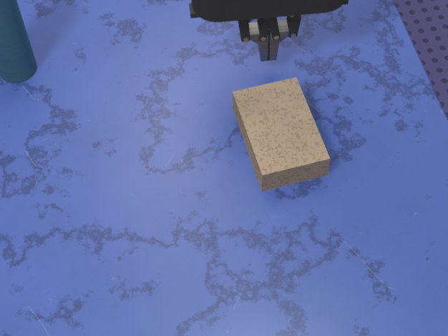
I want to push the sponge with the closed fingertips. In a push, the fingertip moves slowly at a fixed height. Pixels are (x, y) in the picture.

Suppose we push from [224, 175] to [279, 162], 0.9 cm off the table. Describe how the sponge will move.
It slides, and turns counterclockwise by about 30° (seen from above).
